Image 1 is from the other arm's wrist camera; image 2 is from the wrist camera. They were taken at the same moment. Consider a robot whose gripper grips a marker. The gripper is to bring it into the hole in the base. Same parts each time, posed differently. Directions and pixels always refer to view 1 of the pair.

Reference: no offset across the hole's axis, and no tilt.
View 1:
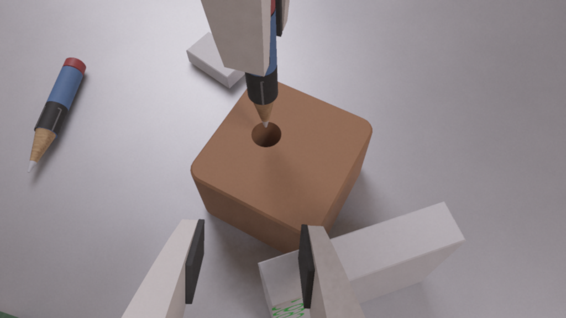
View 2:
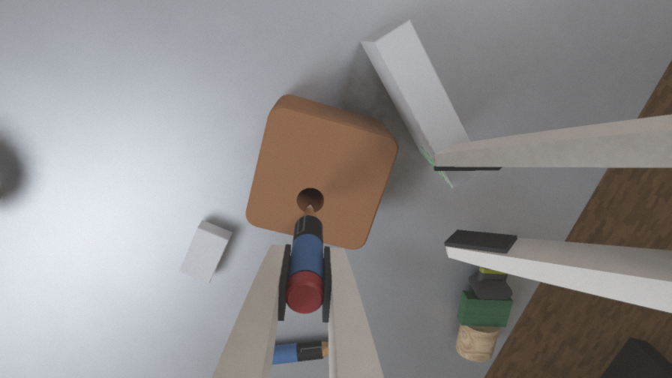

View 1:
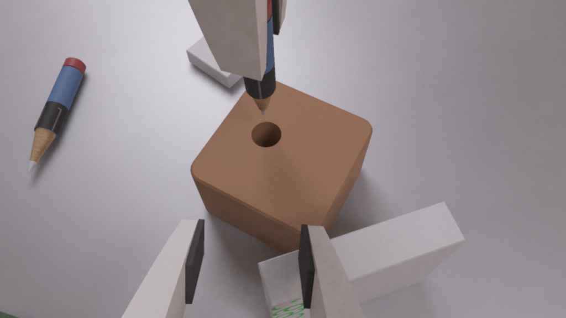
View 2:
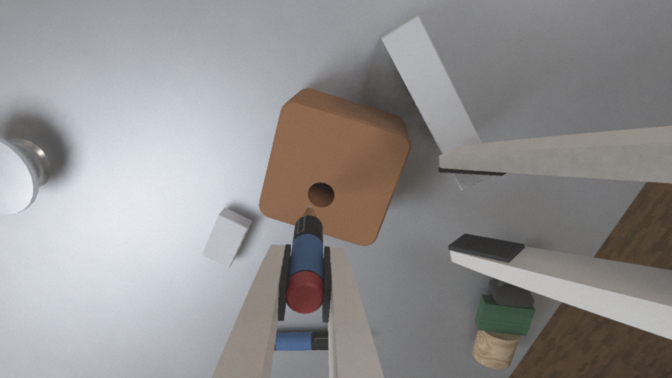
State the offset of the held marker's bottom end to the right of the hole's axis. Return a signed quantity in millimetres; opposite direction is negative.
0
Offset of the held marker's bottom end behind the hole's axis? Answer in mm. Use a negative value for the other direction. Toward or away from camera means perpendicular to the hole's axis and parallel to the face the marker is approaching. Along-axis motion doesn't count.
+5
